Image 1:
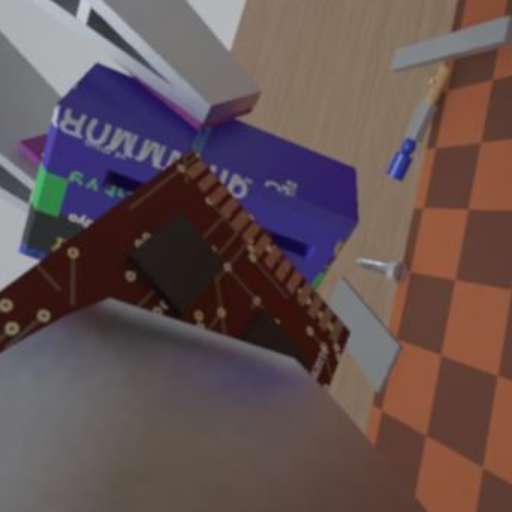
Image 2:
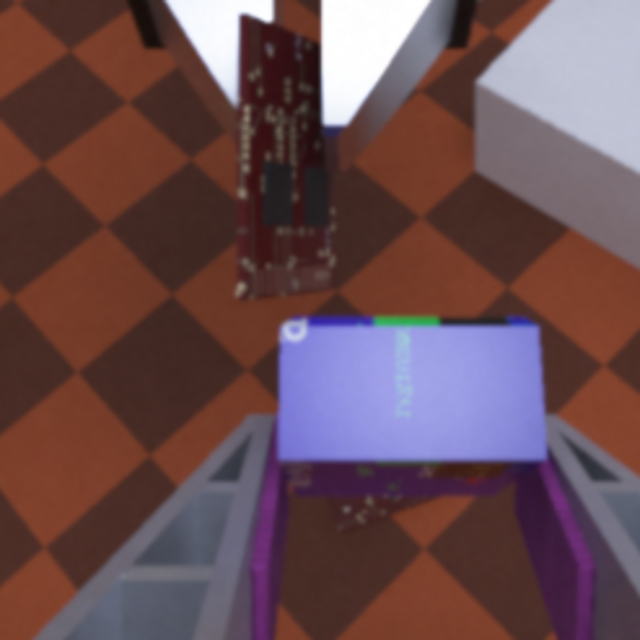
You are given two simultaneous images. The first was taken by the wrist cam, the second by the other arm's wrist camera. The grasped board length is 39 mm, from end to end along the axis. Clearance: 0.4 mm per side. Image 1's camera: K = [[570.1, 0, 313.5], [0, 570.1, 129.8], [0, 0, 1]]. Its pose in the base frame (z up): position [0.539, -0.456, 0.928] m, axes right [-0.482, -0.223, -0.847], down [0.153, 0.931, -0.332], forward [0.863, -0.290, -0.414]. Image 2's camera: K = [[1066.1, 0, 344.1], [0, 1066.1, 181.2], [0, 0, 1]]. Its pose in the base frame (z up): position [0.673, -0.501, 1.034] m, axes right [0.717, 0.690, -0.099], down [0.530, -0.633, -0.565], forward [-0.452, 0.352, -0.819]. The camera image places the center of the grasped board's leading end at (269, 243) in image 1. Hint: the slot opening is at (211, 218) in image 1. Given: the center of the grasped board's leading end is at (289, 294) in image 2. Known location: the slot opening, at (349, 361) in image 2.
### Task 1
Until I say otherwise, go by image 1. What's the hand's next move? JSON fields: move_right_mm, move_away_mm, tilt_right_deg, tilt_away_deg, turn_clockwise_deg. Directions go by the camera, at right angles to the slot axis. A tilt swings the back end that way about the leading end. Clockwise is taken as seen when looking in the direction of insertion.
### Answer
{"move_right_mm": -8.3, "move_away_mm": 7.3, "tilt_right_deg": 18, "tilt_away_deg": 4, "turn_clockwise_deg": -21}
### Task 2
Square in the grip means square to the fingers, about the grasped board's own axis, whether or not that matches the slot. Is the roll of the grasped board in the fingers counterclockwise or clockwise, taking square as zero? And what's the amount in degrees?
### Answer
Clockwise, 21.4°
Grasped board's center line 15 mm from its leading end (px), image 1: (212, 320)
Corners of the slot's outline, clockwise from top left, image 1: (110, 173), (311, 248), (305, 259), (106, 185)
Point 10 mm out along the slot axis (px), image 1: (196, 265)
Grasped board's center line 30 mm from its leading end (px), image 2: (289, 89)
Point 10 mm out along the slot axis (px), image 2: (349, 289)
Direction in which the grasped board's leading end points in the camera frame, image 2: [0.00, 1.00, -0.06]
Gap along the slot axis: 11 mm
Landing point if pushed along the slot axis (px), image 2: (288, 370)
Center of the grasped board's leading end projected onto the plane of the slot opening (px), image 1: (277, 191)
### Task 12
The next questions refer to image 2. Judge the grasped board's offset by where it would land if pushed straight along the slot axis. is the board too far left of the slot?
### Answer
yes
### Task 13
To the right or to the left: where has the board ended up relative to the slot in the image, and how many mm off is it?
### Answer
To the left, 9 mm
